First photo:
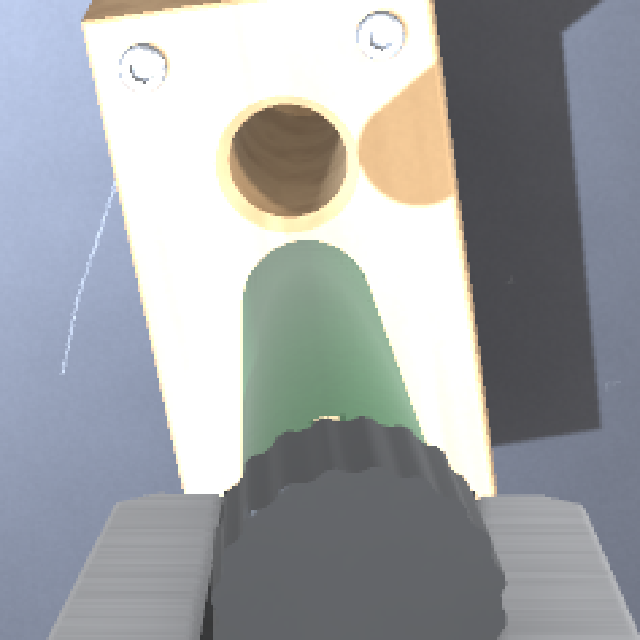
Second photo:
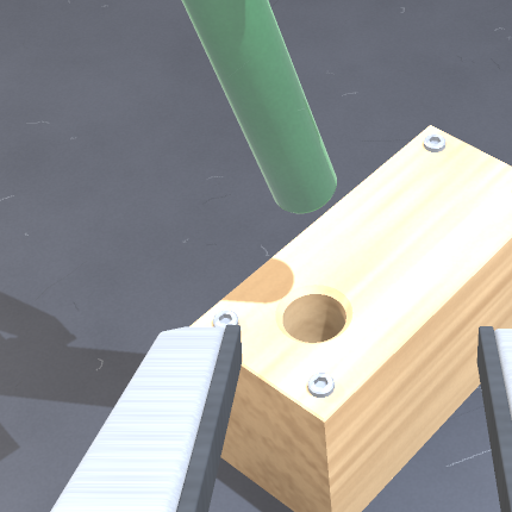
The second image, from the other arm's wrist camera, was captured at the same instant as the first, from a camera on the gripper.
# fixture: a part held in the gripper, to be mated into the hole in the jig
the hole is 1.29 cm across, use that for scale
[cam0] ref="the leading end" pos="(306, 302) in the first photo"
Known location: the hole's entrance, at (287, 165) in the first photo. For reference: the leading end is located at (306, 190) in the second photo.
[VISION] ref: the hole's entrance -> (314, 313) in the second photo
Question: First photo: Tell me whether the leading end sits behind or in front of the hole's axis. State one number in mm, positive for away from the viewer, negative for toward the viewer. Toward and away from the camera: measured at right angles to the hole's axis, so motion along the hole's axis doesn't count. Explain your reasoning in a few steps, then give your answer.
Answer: The first photo: leading end at (306, 302), hole at (287, 165)
The second photo: leading end at (306, 190), hole at (314, 313)
Let g be the gap along the axis, d the offset away from the first photo's camera, and s the offset to the right in the first photo
s ≈ 3.5 mm
In the first photo it looks 12.3 mm out along the axis: 0.34 g + 0.94 d - 0.02 s = 12.3
In the second photo it looks 22.6 mm out along the axis: 0.65 g + 0.38 d + 0.66 s = 22.6
Solving: g = 29.8 mm, d = 2.4 mm
So: 2.4
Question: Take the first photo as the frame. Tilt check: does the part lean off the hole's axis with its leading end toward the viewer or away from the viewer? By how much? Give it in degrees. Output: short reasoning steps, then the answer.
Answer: Leading end at (306, 302)
50 mm back along its center line: (330, 440)
If it were straight, that would be at (280, 588)
The difference has a component of 142.5 px toward the viewer
At about 12.57 px/mm, that's 142.5 / 12.57 = 11.3 mm
Its back end leans asin(11.3 / 50) = 13° that way, so its leading end points away from the viewer
So: 13° away
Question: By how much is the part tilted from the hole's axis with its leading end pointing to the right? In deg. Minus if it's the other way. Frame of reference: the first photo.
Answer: -3
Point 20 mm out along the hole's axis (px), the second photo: (308, 244)
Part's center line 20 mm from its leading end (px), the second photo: (274, 114)
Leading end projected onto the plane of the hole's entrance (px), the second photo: (315, 297)
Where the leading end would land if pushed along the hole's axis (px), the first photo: (316, 191)
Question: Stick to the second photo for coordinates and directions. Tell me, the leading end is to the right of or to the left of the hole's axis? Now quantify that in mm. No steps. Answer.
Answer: 0.5 mm right
